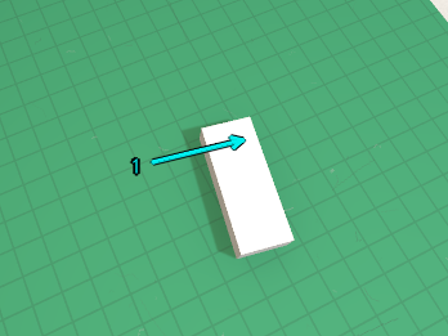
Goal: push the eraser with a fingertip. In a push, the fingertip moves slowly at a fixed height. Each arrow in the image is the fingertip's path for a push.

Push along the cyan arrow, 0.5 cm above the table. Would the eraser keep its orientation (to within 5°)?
No
